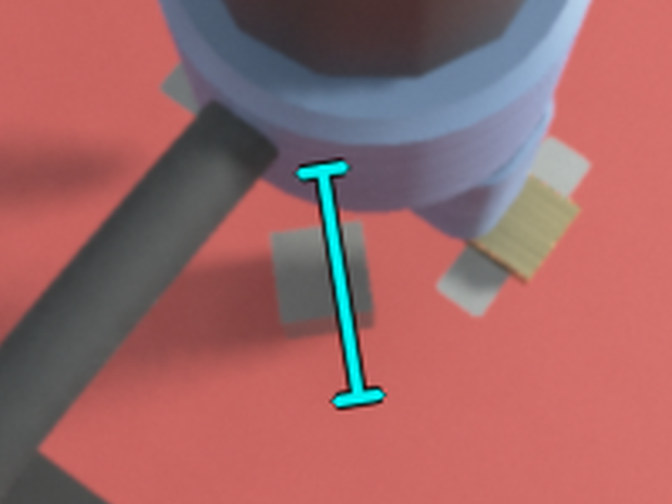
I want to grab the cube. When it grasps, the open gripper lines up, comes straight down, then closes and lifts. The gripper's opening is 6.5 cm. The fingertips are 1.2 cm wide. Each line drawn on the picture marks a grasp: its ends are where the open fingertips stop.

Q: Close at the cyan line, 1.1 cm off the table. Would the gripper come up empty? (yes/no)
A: no
